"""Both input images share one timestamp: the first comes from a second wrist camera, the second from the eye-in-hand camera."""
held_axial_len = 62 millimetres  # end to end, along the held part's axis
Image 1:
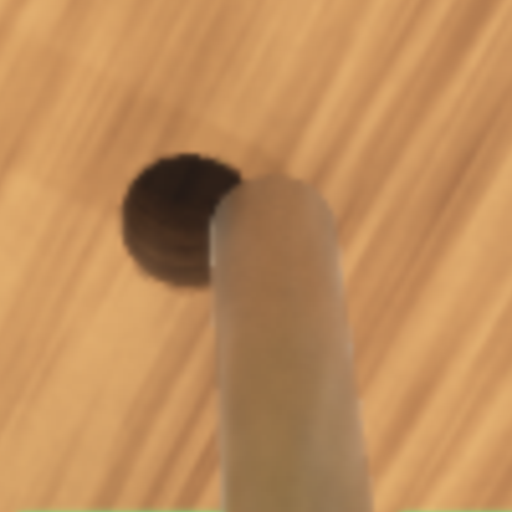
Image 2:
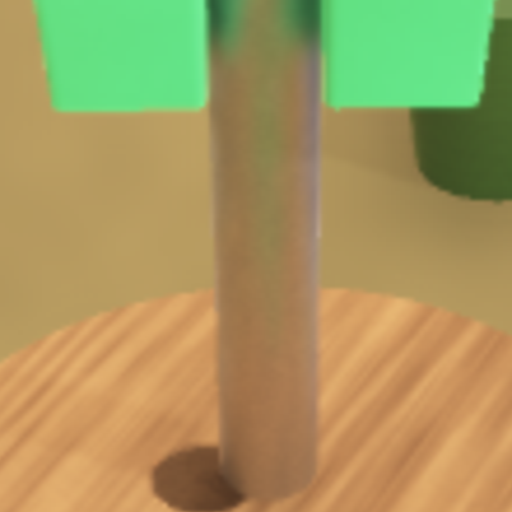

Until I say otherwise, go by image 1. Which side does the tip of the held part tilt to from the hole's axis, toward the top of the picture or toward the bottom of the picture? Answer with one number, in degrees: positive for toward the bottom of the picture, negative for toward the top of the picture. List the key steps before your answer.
Tip at (272, 226)
30 mm back along its center line: (295, 486)
If it were straight, that would be at (293, 381)
The difference has a component of 107.8 px toward the bottom of the picture
At about 20.08 px/mm, that's 107.8 / 20.08 = 5.4 mm
Its rear end leans asin(5.4 / 30) = 10° that way, so its tip points toward the top of the picture
Final answer: -10
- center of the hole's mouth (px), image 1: (187, 222)
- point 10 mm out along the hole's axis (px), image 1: (188, 267)
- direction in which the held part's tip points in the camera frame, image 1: [0.00, -0.52, 0.86]
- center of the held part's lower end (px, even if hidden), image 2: (269, 470)
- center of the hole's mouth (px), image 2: (203, 476)
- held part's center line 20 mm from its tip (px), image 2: (266, 277)
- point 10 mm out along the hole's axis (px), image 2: (199, 367)
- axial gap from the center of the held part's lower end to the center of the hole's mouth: 0.6 mm
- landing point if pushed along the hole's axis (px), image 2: (269, 477)
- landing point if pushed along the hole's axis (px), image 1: (272, 224)
